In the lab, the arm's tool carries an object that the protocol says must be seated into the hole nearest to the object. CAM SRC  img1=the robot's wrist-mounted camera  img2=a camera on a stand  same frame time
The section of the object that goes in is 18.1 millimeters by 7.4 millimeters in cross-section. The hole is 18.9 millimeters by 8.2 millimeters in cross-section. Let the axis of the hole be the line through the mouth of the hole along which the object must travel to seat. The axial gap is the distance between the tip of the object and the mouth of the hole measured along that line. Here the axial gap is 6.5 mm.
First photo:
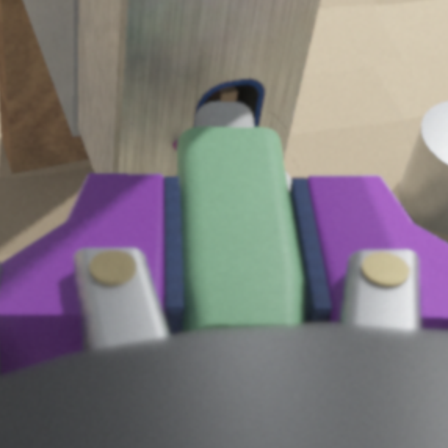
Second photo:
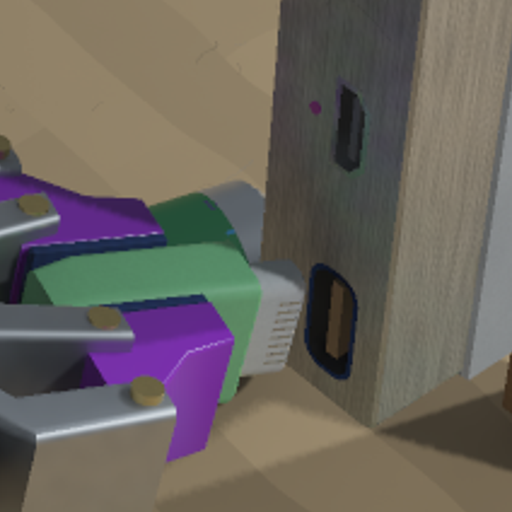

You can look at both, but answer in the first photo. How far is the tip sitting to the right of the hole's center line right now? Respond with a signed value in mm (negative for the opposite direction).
-2.0
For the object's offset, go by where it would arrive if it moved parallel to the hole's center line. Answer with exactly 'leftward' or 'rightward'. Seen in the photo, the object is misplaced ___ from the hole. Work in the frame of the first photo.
leftward
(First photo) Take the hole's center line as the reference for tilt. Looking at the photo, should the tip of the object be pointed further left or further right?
It should be pointed further left.
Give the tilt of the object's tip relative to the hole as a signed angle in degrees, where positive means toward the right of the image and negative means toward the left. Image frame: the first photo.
+12°
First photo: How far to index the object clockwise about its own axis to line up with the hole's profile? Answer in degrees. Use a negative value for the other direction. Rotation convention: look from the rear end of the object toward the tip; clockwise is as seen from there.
1
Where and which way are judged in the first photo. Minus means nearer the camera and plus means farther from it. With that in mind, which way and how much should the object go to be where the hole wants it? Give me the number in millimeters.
+3.9 mm
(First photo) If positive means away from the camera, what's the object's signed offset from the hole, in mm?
-3.9 mm
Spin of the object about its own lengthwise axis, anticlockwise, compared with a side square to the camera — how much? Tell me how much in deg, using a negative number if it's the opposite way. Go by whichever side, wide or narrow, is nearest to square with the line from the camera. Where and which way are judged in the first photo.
-7
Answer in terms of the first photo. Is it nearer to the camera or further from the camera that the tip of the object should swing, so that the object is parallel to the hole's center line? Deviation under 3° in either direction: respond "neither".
Nearer
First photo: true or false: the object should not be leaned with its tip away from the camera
true
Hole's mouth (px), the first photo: (225, 134)
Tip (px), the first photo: (221, 158)
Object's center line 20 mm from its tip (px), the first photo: (230, 259)
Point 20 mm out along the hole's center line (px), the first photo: (280, 244)
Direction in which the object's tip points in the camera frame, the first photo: [-0.01, -0.60, 0.80]
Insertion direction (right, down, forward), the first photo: [-0.31, -0.73, 0.61]
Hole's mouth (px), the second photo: (330, 322)
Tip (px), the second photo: (284, 315)
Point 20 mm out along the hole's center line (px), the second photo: (230, 384)
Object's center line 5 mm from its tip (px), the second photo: (254, 319)
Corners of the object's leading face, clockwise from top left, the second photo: (287, 251), (309, 282), (281, 379), (260, 348)
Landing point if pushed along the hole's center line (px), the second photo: (316, 296)
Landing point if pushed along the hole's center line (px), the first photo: (204, 124)
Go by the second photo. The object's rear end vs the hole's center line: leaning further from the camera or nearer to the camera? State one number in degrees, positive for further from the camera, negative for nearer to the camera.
1
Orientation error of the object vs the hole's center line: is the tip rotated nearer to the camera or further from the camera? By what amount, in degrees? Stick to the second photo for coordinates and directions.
Nearer, 1°
